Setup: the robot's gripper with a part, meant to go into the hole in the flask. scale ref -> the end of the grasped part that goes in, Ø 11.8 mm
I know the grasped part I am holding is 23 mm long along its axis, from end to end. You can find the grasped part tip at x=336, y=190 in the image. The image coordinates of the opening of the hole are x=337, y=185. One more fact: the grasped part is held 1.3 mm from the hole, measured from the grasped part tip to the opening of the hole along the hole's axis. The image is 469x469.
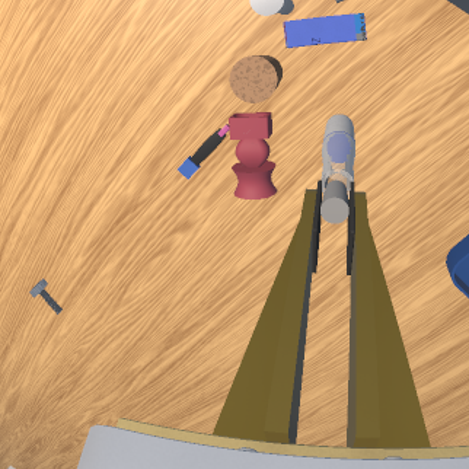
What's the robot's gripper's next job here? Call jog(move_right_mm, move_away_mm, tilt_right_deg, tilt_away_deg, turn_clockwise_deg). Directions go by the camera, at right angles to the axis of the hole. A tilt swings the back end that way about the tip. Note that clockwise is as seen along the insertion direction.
jog(0.5, -1.9, 0, -1, 0)
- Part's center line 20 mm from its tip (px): x=334, y=208
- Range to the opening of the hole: 19.9 cm
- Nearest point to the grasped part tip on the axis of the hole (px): x=337, y=186
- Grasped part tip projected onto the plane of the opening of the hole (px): x=336, y=188
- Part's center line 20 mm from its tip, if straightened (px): x=335, y=207
